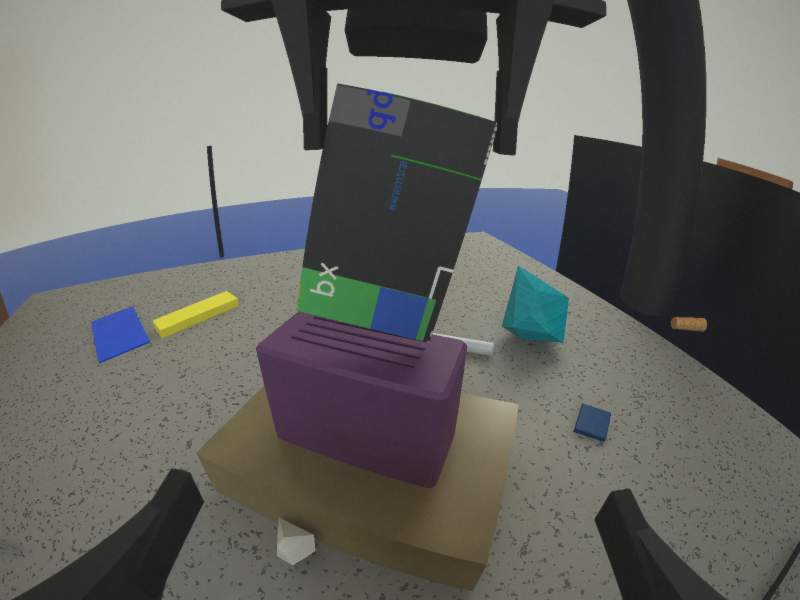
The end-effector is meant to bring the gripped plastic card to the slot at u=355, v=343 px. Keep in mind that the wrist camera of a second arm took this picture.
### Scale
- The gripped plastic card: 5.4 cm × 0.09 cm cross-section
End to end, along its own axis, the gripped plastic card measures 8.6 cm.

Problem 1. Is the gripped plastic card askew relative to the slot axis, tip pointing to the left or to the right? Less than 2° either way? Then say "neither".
Left

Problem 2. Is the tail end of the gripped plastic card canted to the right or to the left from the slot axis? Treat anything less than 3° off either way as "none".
Right

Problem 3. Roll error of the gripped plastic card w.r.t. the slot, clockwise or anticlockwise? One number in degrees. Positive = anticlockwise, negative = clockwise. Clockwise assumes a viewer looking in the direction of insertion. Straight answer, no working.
+17

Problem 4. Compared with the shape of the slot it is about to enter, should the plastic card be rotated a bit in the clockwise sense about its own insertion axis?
Yes

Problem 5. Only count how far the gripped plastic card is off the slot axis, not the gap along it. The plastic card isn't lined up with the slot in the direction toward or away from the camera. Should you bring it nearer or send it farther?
Farther

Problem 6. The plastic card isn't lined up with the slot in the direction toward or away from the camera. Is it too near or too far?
Too near

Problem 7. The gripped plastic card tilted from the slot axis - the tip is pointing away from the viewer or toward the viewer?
Away
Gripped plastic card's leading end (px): [362, 326]
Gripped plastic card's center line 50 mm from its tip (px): [392, 202]
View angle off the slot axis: 57°
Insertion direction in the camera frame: [-0.02, 0.89, 0.45]
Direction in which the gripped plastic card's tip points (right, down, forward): [-0.24, 0.87, 0.44]
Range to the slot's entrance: 15.3 cm
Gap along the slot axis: 8.4 mm
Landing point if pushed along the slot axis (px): [363, 344]
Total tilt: 13°
